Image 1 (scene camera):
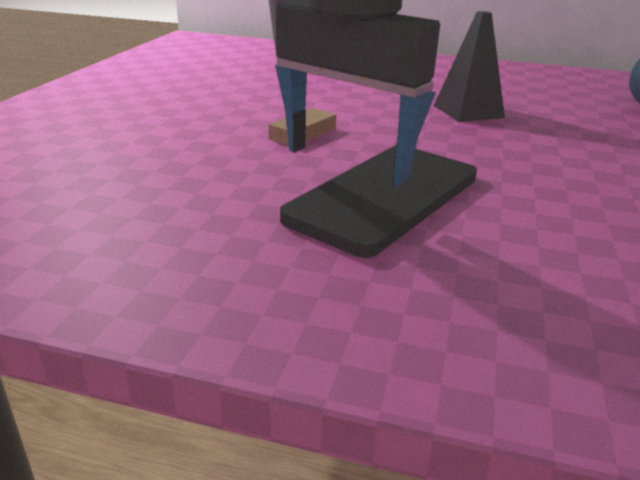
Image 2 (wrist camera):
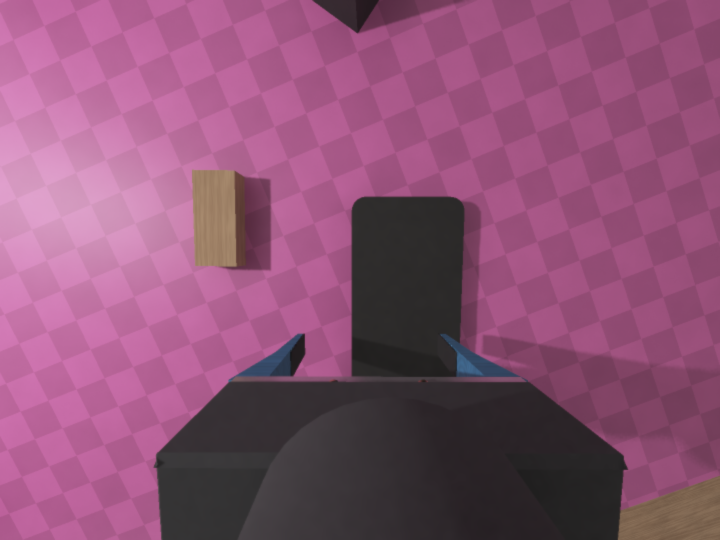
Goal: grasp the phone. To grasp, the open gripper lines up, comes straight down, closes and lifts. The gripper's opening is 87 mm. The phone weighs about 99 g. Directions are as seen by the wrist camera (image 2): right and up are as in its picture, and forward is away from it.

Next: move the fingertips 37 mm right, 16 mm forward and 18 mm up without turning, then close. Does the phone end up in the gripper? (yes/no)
no

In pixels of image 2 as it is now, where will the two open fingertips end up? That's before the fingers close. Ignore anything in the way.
(361, 312) and (482, 312)

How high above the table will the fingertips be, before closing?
7 mm

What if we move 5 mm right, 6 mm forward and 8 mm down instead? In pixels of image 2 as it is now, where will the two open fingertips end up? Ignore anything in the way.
(313, 352) and (441, 352)

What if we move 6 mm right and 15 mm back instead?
(310, 351) and (455, 351)

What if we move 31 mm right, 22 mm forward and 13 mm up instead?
(352, 317) and (469, 317)

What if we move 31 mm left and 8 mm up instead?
(257, 331) and (389, 331)
